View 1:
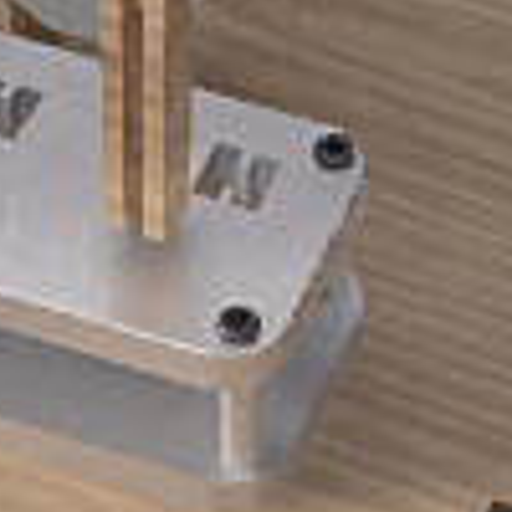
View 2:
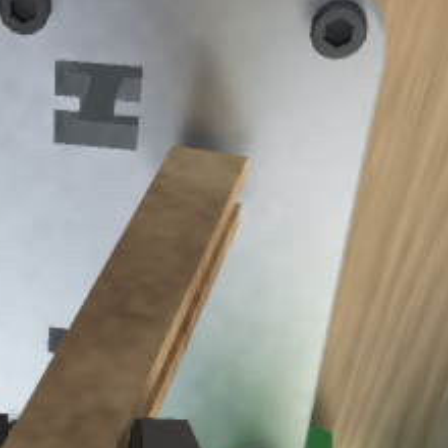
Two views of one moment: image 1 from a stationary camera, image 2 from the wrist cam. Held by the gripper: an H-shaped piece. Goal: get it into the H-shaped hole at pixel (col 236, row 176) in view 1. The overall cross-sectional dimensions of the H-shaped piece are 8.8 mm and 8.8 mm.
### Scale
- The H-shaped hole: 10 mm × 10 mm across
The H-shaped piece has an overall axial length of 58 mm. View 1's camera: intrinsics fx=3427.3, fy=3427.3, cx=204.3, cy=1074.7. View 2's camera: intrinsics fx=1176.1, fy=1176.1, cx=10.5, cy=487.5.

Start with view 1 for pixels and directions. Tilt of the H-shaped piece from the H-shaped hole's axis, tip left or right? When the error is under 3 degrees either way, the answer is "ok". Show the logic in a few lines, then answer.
Tip at (147,215)
30 mm back along its center line: (145,22)
If it were straight, that would be at (139,42)
The difference has a component of 6.9 px right
At about 7.89 px/mm, that's 6.9 / 7.89 = 0.9 mm
Its rear end leans asin(0.9 / 30) = 2° that way, so its tip points left
Answer: ok

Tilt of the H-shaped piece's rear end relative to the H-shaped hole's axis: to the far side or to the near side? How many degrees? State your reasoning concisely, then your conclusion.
Tip at (147,215)
30 mm back along its center line: (145,22)
If it were straight, that would be at (139,42)
The difference has a component of 22.0 px to the far side
At about 5.55 px/mm, that's 22.0 / 5.55 = 4.0 mm
Its rear end leans asin(4.0 / 30) = 8° that way, so its tip points to the near side
Answer: 8 degrees to the far side

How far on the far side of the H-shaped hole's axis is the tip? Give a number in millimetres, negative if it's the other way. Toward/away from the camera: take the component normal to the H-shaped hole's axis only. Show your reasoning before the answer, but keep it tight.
View 1: tip at (147,215), H-shaped hole at (236,176)
View 2: tip at (205,186), H-shaped hole at (96,106)
Let g be the gap along the axis, d the offset away from view 1's camera, and s the offset to the right in view 1
s ≈ -12.2 mm
In view 1 it looks -4.7 mm out along the axis: 0.71 g + 0.7 d + 0.01 s = -4.7
In view 2 it looks 15.2 mm across the axis (right is positive): -0.74 d - 0.68 s = 15.2
Solving: g = 2.8 mm, d = -9.3 mm
Answer: -9.3

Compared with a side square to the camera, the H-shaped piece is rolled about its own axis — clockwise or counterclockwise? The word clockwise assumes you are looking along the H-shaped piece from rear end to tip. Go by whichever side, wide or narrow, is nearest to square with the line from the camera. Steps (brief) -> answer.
Across its tip, its midline runs from (117,207) to (177,223)
Square to the camera, that would run from (114,215) to (180,215)
So it's rolled about 24° clockwise
Answer: Clockwise
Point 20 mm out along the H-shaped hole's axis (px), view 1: (234,64)
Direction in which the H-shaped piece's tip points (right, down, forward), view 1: [-0.01, 0.62, 0.78]
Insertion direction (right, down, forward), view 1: [0.02, 0.51, 0.86]
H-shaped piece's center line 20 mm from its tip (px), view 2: (162,273)
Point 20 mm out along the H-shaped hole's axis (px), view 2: (66,182)
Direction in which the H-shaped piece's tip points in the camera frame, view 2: [0.34, -0.63, 0.70]
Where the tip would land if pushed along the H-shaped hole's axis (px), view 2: (208,175)
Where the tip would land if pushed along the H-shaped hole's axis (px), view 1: (148,230)
